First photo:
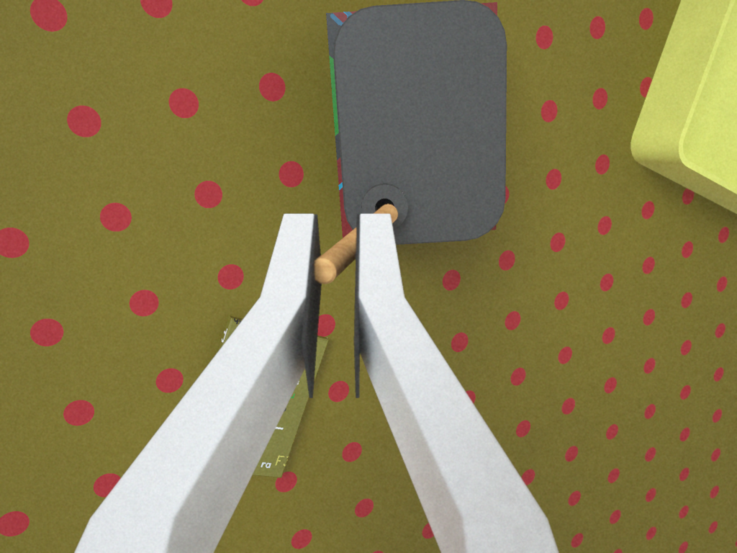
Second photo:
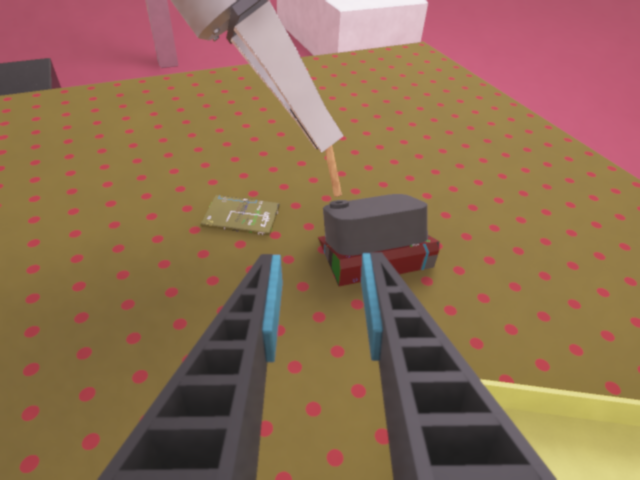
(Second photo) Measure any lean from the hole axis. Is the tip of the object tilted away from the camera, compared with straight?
No

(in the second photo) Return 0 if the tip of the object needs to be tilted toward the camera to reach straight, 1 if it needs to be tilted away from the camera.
1

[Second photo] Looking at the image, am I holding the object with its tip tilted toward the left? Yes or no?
No

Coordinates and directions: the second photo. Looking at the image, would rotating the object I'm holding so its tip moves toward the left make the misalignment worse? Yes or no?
No

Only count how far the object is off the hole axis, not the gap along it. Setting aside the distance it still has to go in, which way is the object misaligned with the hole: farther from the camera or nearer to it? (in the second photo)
Nearer
